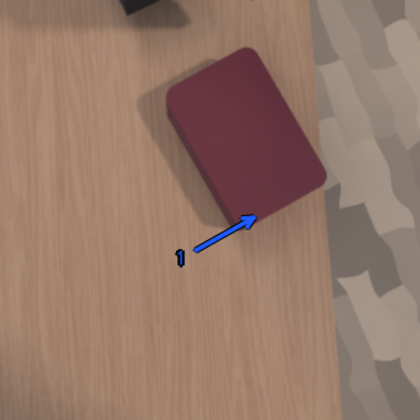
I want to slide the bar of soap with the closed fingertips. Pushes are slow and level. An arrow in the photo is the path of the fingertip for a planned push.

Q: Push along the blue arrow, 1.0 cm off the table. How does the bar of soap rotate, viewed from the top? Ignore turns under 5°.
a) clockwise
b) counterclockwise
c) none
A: b
